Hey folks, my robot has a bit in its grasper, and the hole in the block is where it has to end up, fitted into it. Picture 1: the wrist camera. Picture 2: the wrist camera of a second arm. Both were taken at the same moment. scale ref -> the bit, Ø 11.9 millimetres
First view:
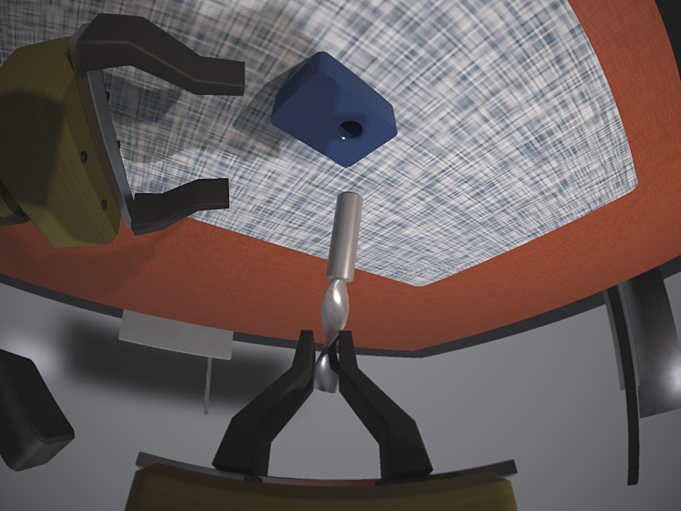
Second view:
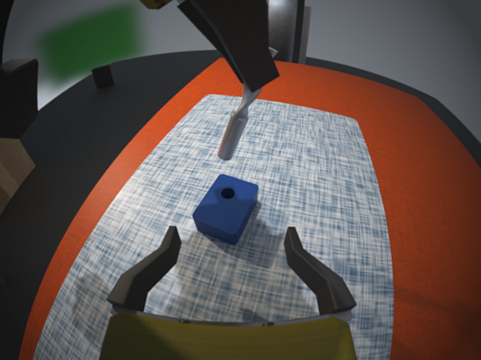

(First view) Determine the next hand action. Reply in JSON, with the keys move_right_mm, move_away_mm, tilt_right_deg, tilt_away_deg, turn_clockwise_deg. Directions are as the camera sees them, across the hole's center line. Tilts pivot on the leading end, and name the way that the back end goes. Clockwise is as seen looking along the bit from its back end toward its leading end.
{"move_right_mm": 0.6, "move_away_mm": 1.4, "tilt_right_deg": 8, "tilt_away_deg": -17, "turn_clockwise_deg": 0}
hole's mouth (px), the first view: (350, 130)
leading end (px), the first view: (350, 195)
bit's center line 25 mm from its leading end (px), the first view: (343, 249)
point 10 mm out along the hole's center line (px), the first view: (350, 143)
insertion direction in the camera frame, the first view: [0.00, -0.90, 0.44]
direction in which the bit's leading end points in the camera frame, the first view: [0.14, -0.98, 0.16]
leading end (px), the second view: (224, 156)
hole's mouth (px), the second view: (228, 193)
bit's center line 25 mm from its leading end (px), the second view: (234, 131)
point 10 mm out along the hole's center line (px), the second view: (227, 185)
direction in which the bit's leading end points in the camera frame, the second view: [-0.32, 0.62, 0.71]
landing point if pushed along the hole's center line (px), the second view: (227, 193)
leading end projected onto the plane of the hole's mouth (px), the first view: (348, 128)
